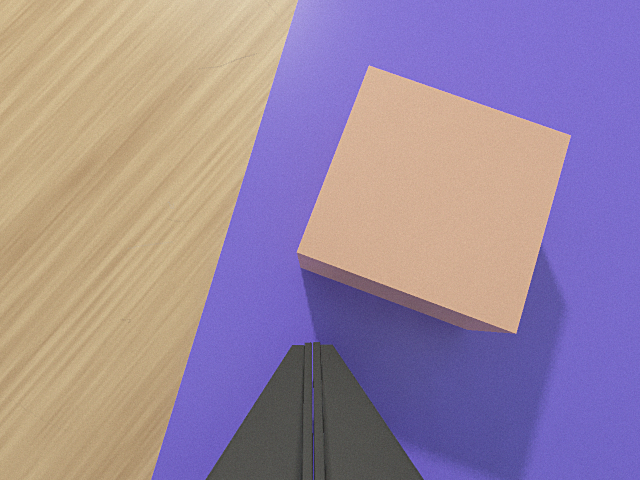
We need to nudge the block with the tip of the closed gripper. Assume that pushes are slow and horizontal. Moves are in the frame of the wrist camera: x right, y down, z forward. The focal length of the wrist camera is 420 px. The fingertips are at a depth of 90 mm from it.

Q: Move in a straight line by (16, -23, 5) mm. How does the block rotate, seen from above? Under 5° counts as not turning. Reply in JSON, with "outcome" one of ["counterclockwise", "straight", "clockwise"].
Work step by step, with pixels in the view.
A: The push goes from (312, 375) to (384, 266).
In the view, it goes mostly up.
The center of mass is at (422, 208). Projected to the push's height, it's at (416, 213).
The push's line passes through the center of mass.
Pushing up, through the center of mass, slides it with almost no turn.
Answer: {"outcome": "straight"}
